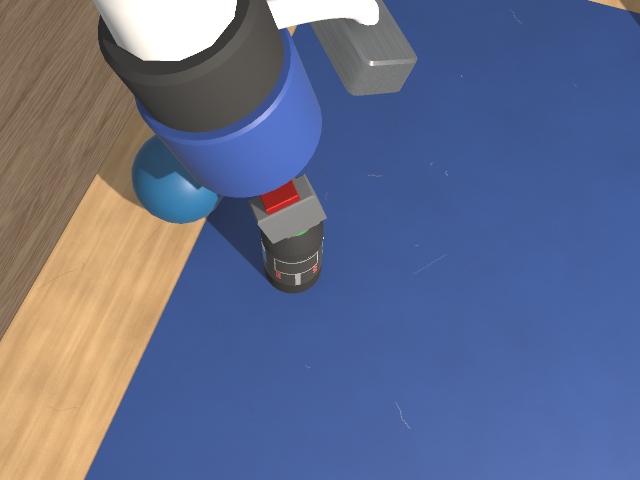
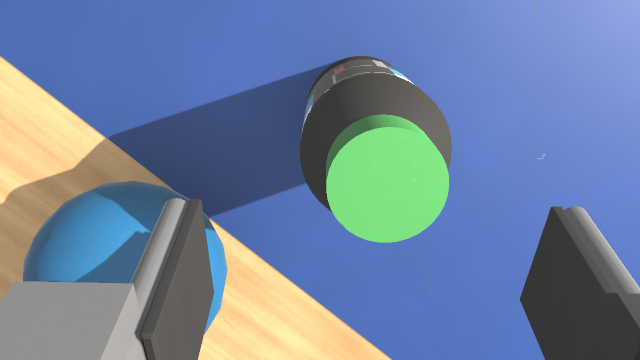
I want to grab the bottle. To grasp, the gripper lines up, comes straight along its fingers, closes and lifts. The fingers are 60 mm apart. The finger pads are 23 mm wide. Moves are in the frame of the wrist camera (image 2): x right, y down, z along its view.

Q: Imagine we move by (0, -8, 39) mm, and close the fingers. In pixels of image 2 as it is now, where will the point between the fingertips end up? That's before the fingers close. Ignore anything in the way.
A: (355, 200)

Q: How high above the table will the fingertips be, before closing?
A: 75 mm

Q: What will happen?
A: It's held firmly, and lifts cleanly.
